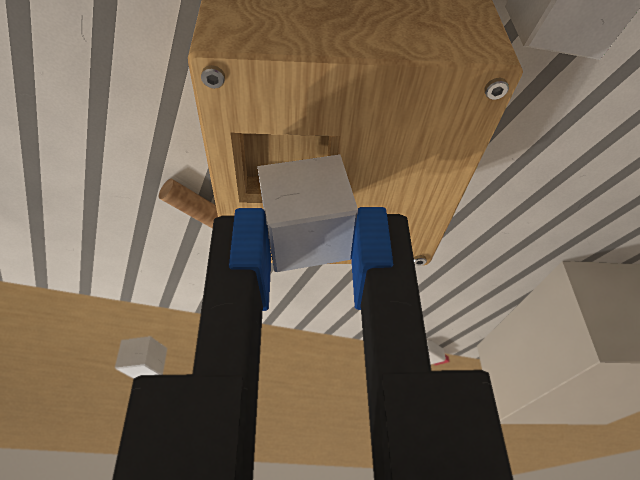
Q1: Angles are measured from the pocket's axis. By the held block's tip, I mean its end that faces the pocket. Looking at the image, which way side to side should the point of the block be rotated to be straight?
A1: Right

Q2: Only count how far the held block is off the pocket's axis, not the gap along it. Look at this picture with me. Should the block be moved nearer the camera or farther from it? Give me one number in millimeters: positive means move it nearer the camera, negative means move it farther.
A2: +1.9 mm

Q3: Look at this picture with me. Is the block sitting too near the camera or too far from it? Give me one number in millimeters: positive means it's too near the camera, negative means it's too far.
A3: -1.9 mm

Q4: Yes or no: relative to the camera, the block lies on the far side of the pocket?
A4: Yes

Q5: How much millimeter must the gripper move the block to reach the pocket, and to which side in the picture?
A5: 4.2 mm to the left

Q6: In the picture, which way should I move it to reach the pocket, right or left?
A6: left

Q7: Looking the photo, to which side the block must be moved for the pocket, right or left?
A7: Left

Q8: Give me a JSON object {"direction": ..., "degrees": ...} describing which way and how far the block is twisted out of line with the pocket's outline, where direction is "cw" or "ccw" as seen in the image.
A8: {"direction": "ccw", "degrees": 3}

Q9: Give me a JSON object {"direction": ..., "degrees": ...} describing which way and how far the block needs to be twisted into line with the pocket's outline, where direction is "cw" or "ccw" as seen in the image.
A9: {"direction": "cw", "degrees": 3}
